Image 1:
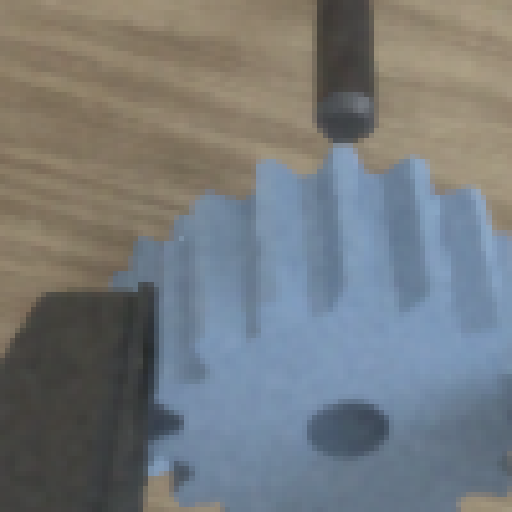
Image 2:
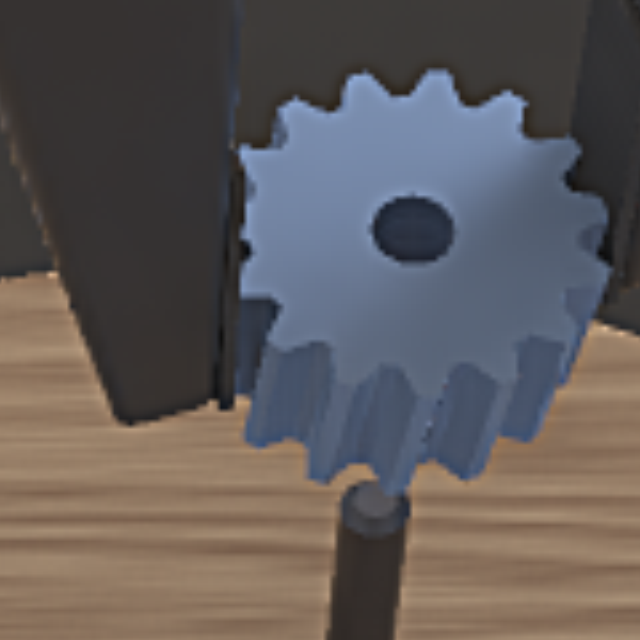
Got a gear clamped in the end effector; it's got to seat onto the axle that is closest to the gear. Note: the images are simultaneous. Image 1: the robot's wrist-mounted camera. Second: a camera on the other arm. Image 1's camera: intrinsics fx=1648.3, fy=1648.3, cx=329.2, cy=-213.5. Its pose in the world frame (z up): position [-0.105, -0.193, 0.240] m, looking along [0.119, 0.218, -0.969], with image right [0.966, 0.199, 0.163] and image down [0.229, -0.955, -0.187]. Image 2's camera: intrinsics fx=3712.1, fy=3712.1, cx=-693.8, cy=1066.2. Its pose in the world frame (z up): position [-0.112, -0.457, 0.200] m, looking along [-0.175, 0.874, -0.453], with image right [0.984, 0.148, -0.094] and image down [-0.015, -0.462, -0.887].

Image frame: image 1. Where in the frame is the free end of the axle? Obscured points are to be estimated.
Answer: (346, 125)

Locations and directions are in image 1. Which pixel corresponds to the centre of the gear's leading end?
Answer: (335, 284)

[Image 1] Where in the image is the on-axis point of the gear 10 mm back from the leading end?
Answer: (345, 401)

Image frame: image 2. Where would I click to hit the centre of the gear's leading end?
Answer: (381, 333)

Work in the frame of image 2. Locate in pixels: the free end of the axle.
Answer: (375, 499)

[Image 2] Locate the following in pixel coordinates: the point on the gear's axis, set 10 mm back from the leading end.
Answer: (407, 249)

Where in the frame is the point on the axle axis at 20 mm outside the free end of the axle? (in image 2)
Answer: (395, 324)

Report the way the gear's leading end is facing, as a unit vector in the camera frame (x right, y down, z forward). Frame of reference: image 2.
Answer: [0.10, 0.37, 0.92]

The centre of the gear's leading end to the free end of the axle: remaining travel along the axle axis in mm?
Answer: 19.4 mm

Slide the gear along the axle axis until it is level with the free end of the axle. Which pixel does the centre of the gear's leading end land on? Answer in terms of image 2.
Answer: (363, 502)

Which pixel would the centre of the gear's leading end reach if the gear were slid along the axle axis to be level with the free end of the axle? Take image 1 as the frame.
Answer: (334, 124)

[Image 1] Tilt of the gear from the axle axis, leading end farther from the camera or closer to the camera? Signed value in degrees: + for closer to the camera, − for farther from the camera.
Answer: 7.0

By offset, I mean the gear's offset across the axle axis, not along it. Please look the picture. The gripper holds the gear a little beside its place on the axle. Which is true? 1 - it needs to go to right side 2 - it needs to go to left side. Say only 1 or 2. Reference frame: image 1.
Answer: 1

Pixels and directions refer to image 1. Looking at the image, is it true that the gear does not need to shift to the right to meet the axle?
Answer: No

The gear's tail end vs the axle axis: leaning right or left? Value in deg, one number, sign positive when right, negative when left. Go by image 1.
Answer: 3.5

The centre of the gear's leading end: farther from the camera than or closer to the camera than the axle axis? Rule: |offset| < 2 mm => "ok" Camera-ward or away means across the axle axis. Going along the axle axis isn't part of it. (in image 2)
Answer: ok
